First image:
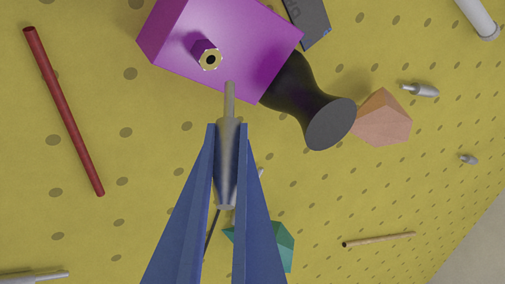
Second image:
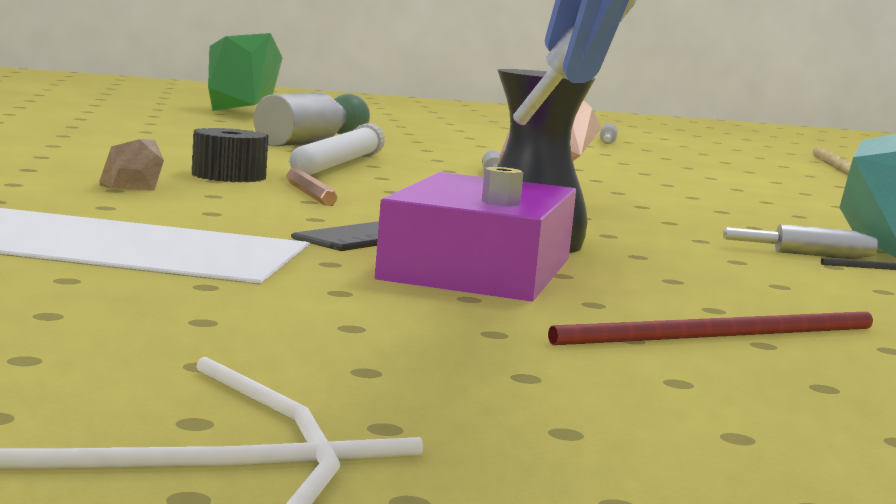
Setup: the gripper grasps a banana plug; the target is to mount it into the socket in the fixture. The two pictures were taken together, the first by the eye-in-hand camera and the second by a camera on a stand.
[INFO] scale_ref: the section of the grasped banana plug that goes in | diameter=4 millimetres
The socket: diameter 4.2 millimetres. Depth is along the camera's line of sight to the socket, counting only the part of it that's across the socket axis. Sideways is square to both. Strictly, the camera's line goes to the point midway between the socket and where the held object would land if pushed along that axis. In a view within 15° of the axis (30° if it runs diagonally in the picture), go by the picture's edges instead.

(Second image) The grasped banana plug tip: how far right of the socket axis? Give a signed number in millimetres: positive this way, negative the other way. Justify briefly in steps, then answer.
Tip at [518, 121], socket at [503, 170]
Gap along the axis ≈ 12.6 mm
Pushed straight in, it lands at [513, 169]
Its miss has a component of 9.3 px right
Scale that way ≈ 3.82 px/mm
Offset = 9.3 / 3.82 = 2.4 mm
=> 2.4

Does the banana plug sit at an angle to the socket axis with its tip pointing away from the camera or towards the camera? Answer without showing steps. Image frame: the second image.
Away

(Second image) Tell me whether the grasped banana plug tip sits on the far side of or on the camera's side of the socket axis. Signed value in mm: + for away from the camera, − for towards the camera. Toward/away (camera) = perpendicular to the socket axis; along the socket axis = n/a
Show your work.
The second image: tip at [518, 121], socket at [503, 170]
The first image: tip at [229, 82], socket at [210, 59]
Let g be the gap along the axis, d the offset away from the second image's camera, and s the offset to the right in the second image
s ≈ 2.4 mm
In the second image it looks 13.0 mm out along the axis: 0.99 g + 0.13 d = 13.0
In the first image it looks 11.0 mm out along the axis: 0.61 g + 0.7 d + 0.38 s = 11.0
Solving: g = 12.7 mm, d = 3.4 mm
=> 3.4

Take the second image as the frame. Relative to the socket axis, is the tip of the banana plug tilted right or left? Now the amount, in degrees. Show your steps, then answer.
Tip at [518, 121]
10 mm back along its center line: [541, 92]
If it were straight, that would be at [521, 82]
The difference has a component of 20.0 px right
At about 3.87 px/mm, that's 20.0 / 3.87 = 5.2 mm
Its tail end leans asin(5.2 / 10) = 31° that way, so its tip points left
=> 31° left

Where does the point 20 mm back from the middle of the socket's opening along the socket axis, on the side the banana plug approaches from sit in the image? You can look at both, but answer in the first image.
[234, 85]

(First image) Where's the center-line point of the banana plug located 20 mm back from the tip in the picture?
[228, 127]

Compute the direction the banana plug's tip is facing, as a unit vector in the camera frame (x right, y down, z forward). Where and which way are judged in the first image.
[0.00, -0.88, 0.47]

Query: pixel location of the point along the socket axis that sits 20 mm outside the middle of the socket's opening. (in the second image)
[511, 93]

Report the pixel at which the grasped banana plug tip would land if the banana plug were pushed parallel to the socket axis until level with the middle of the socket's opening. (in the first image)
[215, 66]

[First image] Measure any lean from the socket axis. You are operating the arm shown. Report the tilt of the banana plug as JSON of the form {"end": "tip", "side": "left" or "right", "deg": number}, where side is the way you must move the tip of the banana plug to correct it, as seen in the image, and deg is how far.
{"end": "tip", "side": "left", "deg": 35}

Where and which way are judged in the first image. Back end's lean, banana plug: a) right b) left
b
